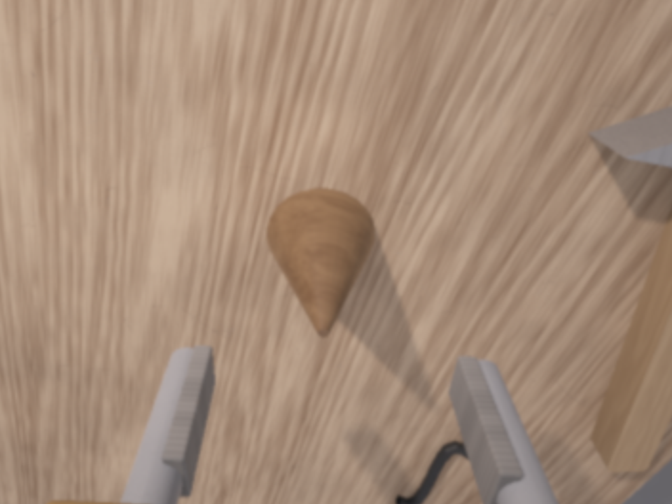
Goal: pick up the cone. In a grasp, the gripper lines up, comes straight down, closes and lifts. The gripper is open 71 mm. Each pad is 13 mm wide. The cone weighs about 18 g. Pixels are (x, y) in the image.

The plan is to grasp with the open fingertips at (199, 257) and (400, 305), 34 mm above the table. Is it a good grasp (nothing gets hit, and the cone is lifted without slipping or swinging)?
Yes
